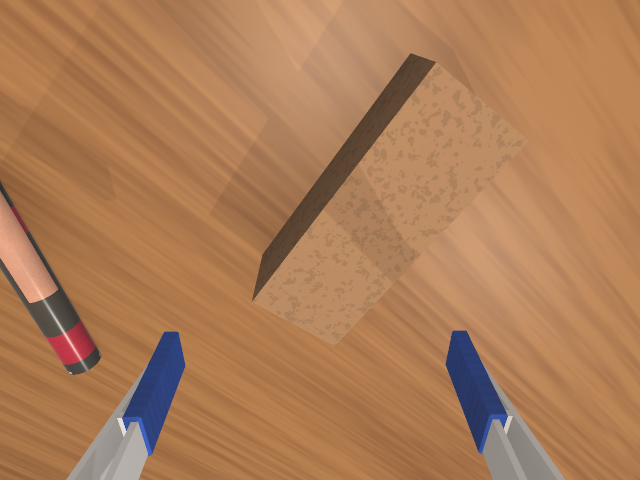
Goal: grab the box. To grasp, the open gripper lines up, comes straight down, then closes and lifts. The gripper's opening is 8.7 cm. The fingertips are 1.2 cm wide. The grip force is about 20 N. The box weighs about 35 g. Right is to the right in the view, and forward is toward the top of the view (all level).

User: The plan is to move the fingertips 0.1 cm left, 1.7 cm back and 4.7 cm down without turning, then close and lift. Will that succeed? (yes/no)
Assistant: no

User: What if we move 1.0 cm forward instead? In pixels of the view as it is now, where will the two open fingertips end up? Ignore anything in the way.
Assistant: (177, 325) and (452, 324)

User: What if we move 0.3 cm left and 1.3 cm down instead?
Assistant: (184, 323) and (429, 322)
